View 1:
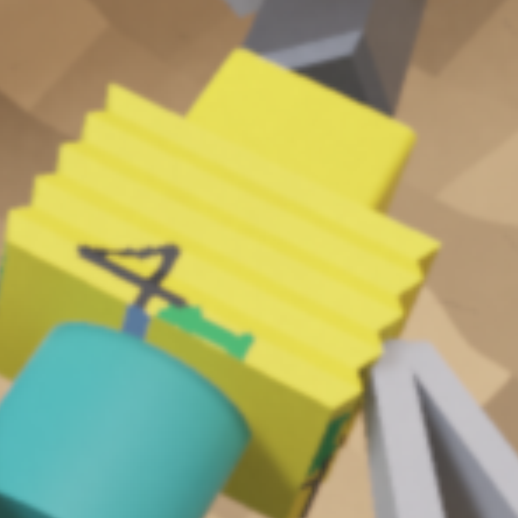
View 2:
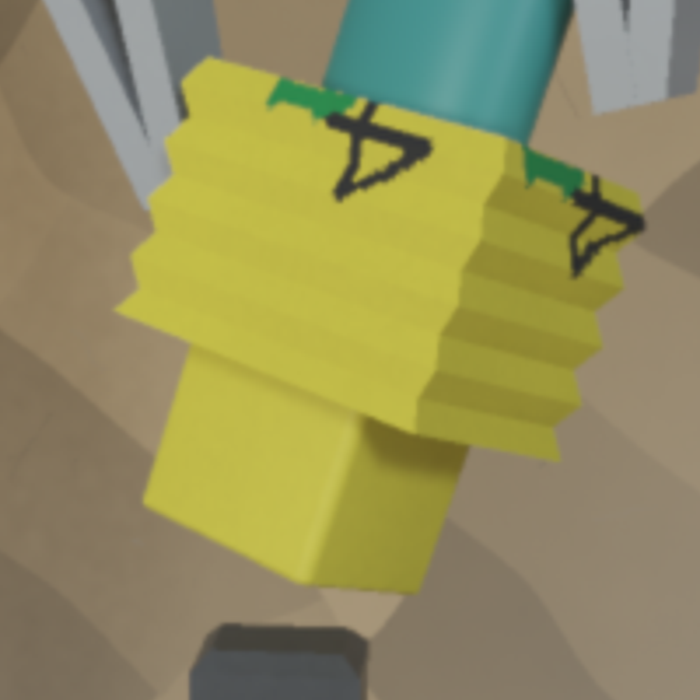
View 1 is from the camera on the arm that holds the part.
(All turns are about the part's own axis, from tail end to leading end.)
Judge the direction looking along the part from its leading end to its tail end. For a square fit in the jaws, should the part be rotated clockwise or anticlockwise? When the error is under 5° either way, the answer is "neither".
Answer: clockwise
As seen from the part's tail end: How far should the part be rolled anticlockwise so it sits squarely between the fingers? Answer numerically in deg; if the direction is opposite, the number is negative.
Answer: +11
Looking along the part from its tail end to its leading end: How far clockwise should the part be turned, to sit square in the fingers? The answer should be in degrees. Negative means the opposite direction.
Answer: -11
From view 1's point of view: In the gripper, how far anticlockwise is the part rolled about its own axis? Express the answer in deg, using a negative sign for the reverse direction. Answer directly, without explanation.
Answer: -11
